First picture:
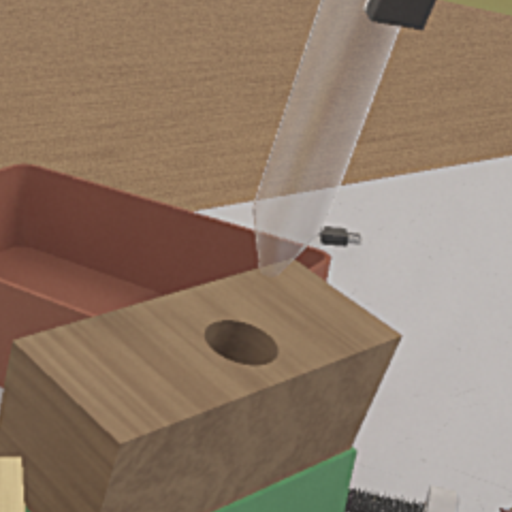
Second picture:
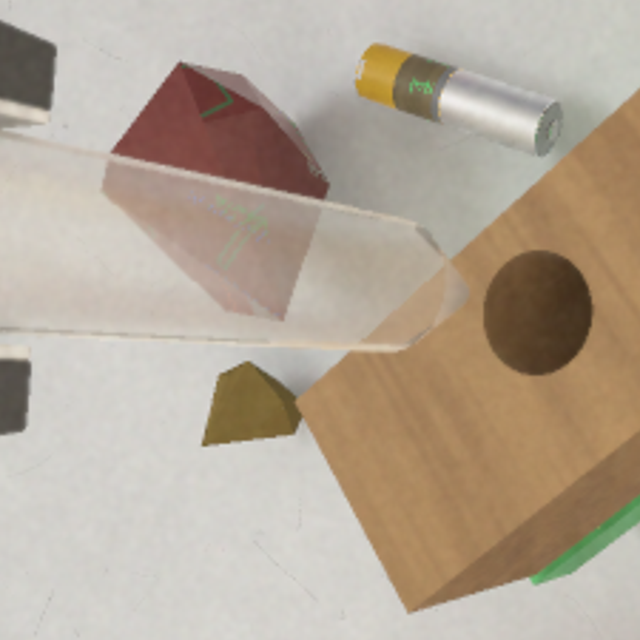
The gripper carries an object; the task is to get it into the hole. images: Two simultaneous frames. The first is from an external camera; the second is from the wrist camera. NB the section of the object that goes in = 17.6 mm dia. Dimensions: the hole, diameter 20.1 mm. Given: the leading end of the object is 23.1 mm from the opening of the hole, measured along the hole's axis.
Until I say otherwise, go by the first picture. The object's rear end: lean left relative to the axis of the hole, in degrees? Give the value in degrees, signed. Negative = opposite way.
0
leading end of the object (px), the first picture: (268, 272)
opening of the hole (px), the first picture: (241, 342)
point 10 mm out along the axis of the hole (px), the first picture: (252, 311)
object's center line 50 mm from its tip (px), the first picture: (335, 85)
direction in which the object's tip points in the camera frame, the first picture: [-0.16, 0.79, 0.60]
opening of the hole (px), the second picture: (536, 312)
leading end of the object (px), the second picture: (456, 293)
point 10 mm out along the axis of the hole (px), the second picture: (504, 309)
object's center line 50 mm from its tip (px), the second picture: (191, 258)
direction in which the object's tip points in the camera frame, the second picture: [0.44, 0.11, 0.89]
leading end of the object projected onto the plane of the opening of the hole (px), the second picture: (535, 302)
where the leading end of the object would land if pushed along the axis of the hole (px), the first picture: (242, 345)
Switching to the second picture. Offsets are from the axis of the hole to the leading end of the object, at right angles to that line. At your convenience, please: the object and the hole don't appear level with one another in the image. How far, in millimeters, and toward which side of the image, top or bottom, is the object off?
Toward the top, 2 mm
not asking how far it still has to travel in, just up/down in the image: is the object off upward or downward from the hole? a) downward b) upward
b
